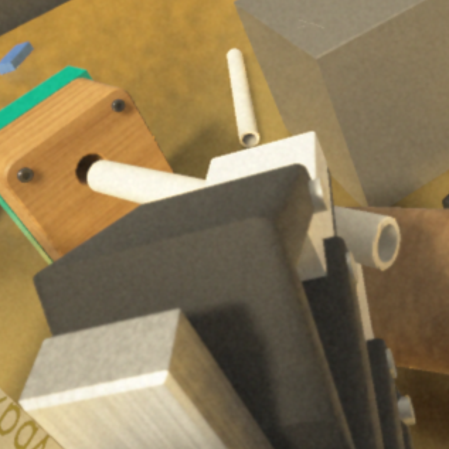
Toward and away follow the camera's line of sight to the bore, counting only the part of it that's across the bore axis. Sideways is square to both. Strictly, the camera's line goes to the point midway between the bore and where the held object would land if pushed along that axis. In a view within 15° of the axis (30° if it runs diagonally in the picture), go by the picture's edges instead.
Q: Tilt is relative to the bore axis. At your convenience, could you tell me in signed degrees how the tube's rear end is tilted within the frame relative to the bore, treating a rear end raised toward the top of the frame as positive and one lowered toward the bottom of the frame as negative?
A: +7°
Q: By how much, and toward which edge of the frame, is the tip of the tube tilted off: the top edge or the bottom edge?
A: 7° toward the bottom edge
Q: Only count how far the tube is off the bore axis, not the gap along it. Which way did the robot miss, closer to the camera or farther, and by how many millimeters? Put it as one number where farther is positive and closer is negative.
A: -2 mm
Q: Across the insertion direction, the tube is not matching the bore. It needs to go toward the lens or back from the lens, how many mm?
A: Back from the lens, 2 mm.
